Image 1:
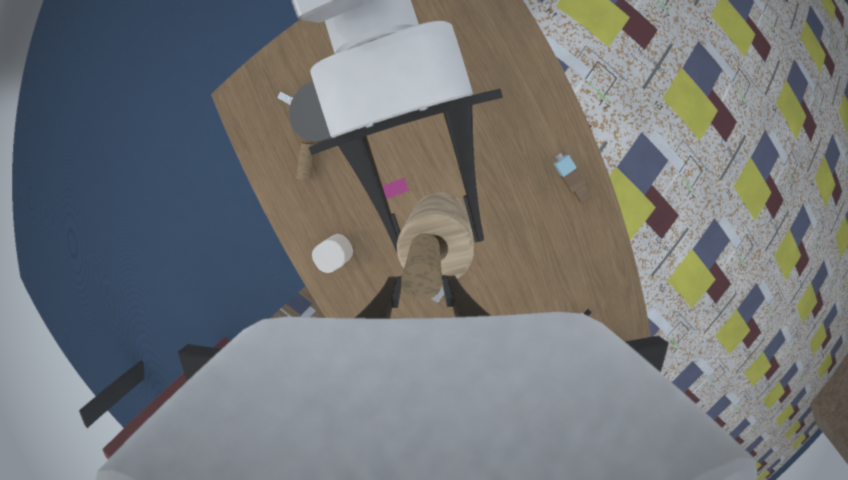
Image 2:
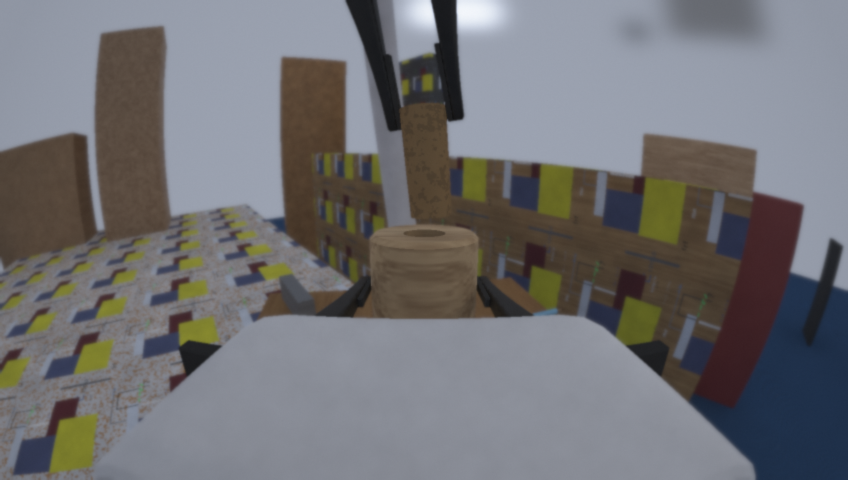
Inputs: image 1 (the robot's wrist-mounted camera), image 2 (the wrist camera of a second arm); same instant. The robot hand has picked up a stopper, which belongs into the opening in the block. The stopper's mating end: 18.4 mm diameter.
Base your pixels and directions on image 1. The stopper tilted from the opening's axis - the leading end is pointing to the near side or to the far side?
far side
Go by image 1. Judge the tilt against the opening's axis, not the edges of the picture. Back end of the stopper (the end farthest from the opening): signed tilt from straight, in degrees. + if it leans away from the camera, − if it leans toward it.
-2°
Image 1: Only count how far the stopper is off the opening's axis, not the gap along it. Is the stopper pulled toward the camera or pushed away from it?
pulled
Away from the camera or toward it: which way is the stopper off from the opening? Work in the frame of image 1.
toward
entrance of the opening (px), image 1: [433, 248]
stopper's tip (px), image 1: [424, 246]
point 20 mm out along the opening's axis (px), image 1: [430, 262]
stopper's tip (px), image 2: [431, 215]
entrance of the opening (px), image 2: [424, 233]
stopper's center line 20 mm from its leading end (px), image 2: [427, 168]
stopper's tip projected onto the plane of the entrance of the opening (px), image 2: [431, 235]
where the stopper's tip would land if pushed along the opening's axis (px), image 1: [426, 241]
